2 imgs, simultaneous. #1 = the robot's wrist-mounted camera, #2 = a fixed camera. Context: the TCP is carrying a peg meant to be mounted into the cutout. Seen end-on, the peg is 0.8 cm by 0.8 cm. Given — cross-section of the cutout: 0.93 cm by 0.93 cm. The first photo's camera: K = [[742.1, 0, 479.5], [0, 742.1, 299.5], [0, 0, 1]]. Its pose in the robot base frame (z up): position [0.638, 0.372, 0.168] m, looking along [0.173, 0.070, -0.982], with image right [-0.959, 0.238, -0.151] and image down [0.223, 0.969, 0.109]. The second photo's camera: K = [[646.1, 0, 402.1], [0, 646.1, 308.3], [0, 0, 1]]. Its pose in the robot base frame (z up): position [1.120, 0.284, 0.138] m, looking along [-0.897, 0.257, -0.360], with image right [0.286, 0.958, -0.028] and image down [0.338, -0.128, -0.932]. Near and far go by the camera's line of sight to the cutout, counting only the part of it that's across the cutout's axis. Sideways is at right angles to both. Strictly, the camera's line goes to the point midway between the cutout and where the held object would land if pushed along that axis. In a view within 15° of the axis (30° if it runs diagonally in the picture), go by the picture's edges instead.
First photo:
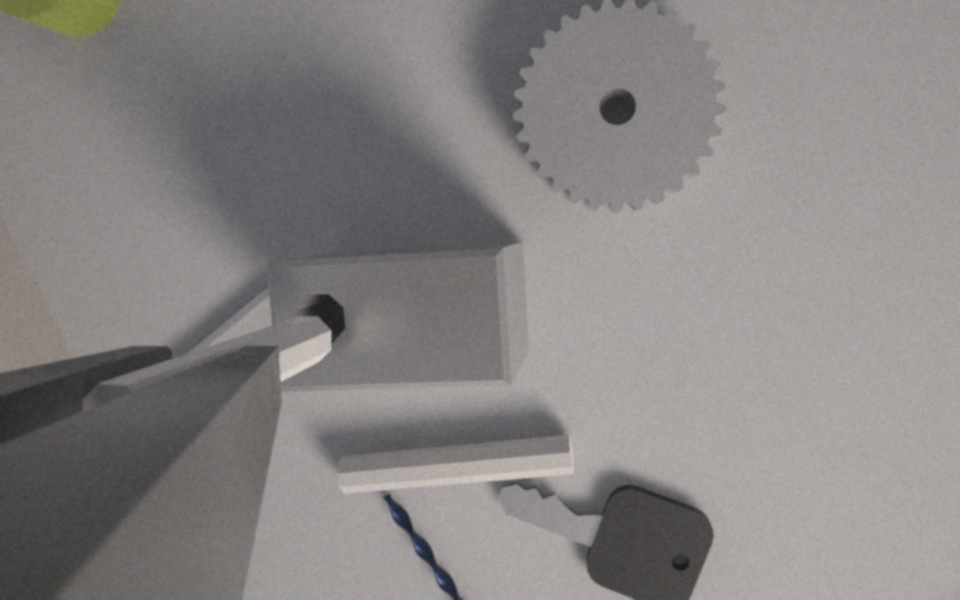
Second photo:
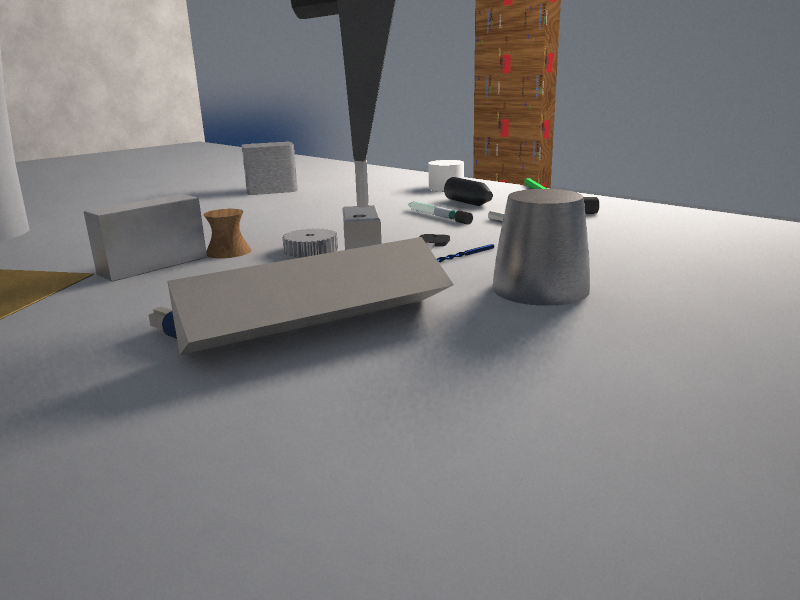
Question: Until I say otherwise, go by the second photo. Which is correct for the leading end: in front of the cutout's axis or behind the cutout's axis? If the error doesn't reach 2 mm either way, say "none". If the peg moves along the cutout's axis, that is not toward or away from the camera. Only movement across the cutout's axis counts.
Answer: none
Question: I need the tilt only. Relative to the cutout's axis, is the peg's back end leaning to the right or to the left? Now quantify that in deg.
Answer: 0°
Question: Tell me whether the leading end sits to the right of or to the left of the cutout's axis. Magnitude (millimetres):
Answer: 3 mm right
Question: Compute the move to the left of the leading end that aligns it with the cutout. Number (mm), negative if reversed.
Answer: 3
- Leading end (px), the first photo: [309, 339]
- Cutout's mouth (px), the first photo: [320, 319]
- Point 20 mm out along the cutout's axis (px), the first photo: [274, 336]
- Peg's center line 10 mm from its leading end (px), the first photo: [286, 348]
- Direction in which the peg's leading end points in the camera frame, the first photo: [0.15, -0.11, 0.98]
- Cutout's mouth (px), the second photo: [359, 216]
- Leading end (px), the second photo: [362, 206]
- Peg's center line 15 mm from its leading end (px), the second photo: [361, 184]
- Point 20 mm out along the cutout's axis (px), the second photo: [358, 187]
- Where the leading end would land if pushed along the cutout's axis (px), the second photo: [363, 215]
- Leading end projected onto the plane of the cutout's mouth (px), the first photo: [322, 333]
